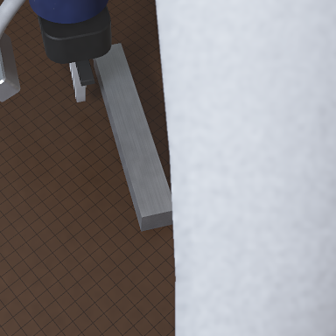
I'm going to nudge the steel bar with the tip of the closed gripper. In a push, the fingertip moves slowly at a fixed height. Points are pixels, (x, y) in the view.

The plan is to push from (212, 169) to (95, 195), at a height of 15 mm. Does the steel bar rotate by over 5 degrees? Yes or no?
Yes

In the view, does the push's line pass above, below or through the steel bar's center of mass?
Below it

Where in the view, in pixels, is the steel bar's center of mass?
(130, 129)

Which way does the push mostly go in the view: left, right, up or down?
left
